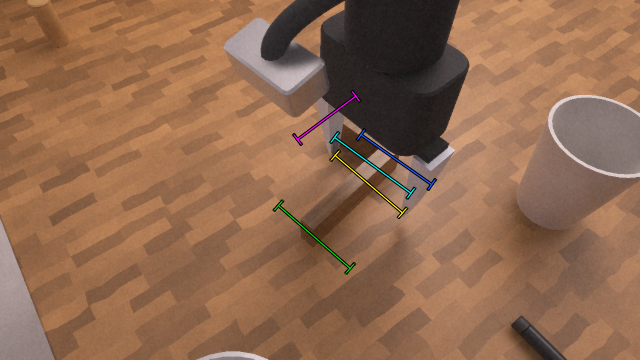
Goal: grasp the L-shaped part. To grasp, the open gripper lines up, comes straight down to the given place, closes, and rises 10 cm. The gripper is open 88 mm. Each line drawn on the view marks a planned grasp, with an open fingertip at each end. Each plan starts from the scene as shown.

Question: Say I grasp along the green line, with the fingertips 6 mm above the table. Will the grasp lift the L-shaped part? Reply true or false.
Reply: true

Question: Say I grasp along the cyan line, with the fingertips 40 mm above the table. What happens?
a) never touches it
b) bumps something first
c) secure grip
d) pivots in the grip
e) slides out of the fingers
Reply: a

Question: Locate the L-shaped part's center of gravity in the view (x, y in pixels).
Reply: [354, 172]
